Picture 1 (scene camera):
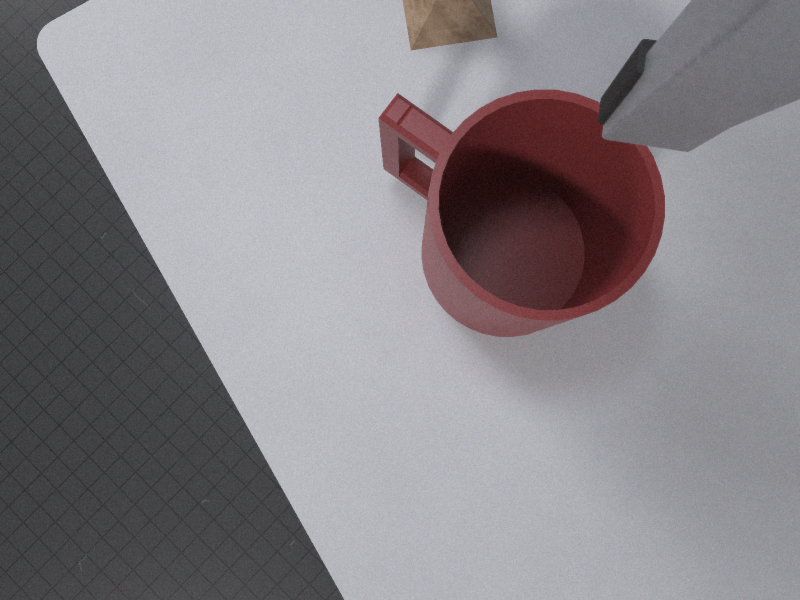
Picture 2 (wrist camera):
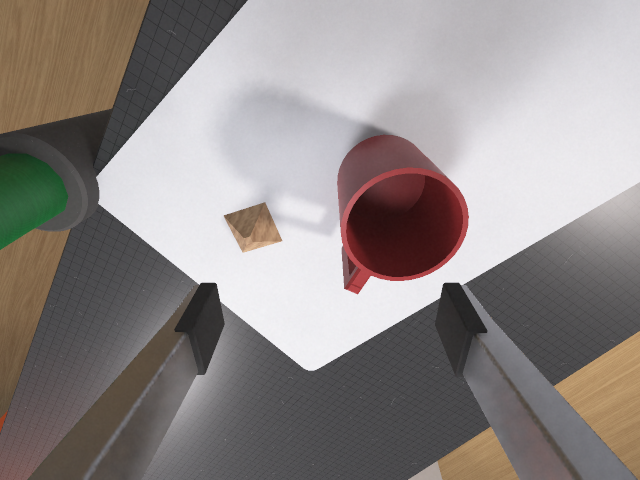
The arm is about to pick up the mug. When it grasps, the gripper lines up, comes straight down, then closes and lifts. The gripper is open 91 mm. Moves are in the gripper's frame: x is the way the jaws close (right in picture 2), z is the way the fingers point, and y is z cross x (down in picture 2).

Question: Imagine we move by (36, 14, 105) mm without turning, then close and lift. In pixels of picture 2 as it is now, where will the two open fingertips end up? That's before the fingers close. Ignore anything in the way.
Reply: (315, 224) and (443, 224)

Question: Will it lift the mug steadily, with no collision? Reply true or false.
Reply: false
